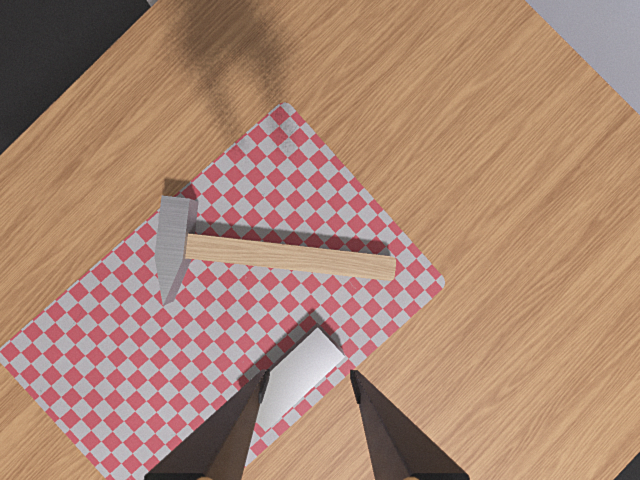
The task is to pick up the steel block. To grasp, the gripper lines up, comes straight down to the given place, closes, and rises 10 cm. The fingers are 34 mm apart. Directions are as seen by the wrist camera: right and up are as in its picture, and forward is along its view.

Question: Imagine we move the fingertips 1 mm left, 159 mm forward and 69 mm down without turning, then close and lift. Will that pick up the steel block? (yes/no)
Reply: no
